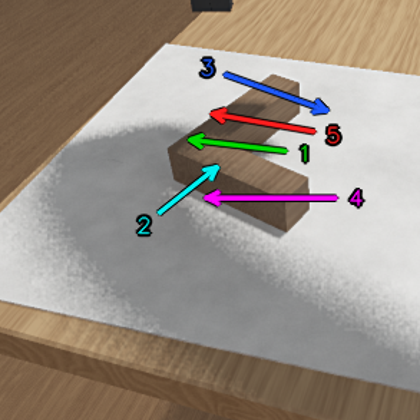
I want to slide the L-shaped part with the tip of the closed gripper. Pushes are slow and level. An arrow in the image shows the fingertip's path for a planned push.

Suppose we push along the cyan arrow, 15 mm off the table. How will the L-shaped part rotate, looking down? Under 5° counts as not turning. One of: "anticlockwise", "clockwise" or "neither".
neither

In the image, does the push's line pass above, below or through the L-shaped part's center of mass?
Through it

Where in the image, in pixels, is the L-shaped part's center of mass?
[244, 148]

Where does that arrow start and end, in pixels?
From [159, 212] to [216, 167]
